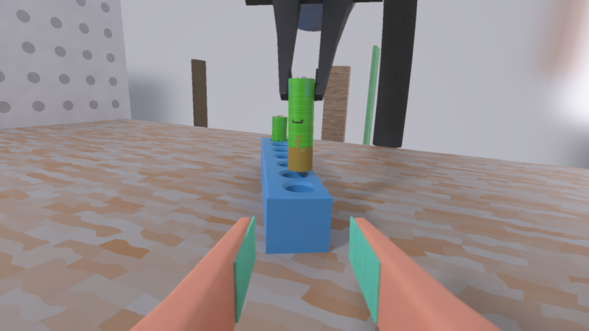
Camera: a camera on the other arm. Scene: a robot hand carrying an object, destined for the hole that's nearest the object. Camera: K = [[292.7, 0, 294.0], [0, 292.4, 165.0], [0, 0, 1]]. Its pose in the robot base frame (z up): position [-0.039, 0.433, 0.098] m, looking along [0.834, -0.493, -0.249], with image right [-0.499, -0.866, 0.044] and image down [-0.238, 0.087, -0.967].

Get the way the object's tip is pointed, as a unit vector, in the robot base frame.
[-0.03, -0.02, -1.00]
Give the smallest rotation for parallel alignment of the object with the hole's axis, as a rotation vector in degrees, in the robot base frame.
[1, -2, 0]
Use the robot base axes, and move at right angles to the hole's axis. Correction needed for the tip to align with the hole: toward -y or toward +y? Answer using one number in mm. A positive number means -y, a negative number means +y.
-4
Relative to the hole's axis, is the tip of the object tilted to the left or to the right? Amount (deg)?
2° right
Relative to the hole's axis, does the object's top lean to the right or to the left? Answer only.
left
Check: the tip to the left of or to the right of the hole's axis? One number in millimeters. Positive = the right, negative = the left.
4
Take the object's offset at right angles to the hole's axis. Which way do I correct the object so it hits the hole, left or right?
left
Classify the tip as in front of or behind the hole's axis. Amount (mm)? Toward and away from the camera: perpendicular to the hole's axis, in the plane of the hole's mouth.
Unclear from this view: probably between 7 mm in front and 5 mm behind. I'd look again from closer, or from another side.
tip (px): (300, 169)
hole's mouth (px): (294, 173)
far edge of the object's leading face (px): (300, 166)
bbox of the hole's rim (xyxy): [281, 170, 306, 177]
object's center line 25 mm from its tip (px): (300, 135)
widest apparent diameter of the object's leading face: 24 px
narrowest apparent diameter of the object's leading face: 6 px
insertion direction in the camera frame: [-0.04, 0.97, 0.25]
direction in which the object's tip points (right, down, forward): [-0.01, 0.97, 0.23]
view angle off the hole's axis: 74°
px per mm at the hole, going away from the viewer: 0.4
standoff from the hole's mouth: 3 mm
